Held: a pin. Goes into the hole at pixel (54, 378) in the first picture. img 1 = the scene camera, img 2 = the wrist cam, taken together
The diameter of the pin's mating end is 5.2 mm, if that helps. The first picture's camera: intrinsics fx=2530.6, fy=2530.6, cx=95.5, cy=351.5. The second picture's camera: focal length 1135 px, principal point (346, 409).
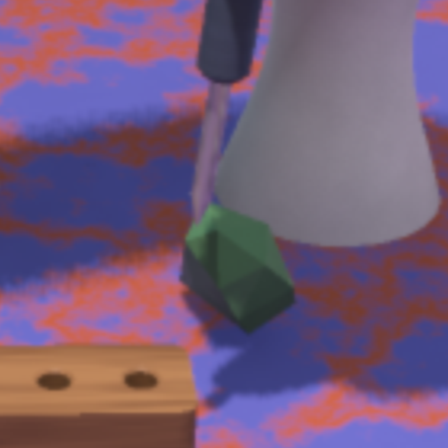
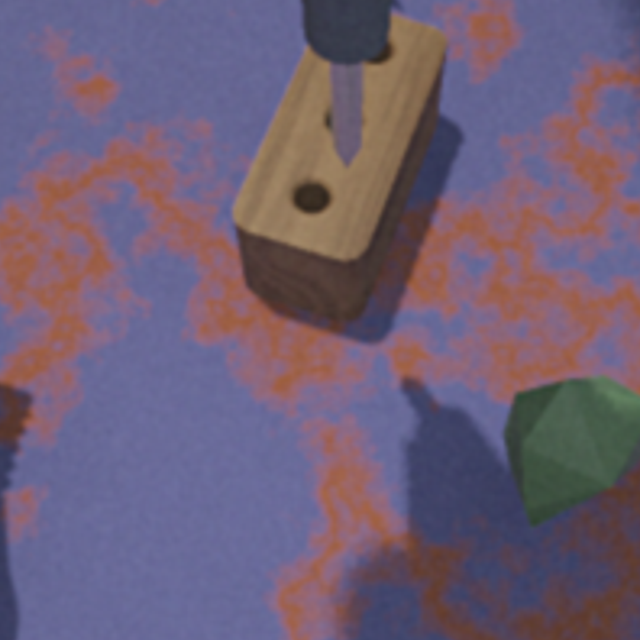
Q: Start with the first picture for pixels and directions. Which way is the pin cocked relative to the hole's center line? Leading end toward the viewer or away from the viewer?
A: toward
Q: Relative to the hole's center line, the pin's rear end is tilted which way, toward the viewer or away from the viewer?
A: away
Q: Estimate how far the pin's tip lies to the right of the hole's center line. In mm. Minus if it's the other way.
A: +32
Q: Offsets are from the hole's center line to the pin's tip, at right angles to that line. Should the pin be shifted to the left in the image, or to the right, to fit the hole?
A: It should be shifted to the left.
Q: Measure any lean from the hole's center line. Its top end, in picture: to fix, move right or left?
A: left
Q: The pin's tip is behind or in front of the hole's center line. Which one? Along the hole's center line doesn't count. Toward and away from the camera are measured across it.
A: behind
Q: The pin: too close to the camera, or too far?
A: Too far
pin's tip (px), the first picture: (197, 225)
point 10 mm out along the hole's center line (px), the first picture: (55, 344)
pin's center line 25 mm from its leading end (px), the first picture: (212, 131)
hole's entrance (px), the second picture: (344, 119)
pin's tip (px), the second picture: (347, 165)
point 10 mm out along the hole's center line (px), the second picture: (344, 90)
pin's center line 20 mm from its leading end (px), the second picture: (346, 105)
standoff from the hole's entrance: 35 mm
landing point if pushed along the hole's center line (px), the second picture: (347, 262)
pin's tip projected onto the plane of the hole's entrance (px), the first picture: (188, 349)
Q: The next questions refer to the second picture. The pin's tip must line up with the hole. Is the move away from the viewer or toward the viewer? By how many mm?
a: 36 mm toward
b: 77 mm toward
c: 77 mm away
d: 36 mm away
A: d
